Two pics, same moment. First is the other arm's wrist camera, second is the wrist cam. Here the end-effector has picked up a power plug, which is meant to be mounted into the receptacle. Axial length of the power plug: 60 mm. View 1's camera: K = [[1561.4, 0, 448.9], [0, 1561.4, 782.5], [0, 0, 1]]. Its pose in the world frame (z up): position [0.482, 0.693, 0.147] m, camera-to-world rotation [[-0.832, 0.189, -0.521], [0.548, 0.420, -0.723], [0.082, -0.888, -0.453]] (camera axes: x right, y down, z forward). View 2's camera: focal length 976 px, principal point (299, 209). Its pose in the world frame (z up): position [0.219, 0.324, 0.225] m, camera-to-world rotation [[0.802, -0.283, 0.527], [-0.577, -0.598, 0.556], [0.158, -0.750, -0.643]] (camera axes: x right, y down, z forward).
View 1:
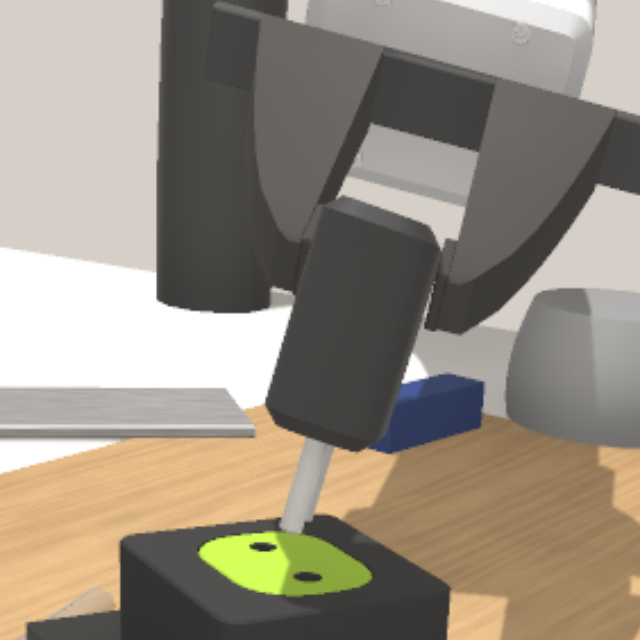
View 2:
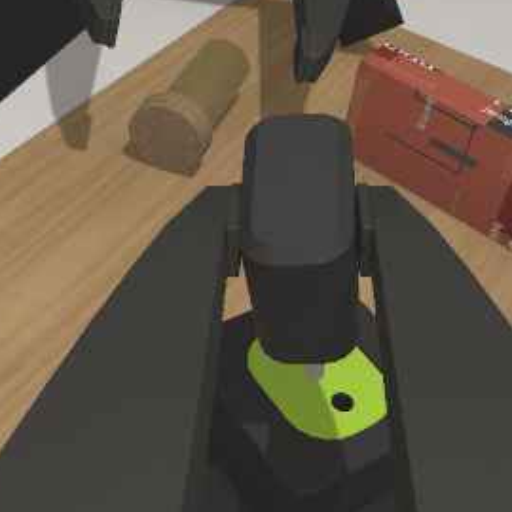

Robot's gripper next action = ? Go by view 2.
Tilt the power plug's tail end 11° to the right and 13° further from the camera, pivoting on its tip. Twist it 37° anticlockwise, as seen from its tail end. Shift the power plug 3 mm to the right and 3 mm nearer to the camera. Then guide it straight in.

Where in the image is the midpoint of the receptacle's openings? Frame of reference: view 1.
(284, 561)

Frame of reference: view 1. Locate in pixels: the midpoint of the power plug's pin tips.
(295, 525)

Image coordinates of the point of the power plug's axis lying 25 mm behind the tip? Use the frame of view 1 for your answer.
(333, 400)

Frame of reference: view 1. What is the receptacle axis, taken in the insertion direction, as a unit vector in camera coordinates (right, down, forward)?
[-0.08, 0.89, 0.45]

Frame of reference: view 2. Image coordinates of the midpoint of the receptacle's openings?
(319, 374)

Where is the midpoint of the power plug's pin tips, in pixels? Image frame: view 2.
(316, 338)

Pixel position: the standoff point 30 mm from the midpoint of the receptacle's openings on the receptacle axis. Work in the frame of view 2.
(341, 289)

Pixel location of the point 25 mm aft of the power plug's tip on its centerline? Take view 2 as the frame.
(308, 279)

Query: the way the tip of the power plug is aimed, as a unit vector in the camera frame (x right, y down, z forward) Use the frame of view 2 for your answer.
[0.08, 0.63, 0.77]

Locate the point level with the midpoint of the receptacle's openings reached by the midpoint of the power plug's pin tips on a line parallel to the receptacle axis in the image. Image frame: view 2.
(309, 362)

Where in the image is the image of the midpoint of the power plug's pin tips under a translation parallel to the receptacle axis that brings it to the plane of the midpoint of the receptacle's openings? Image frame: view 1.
(293, 568)
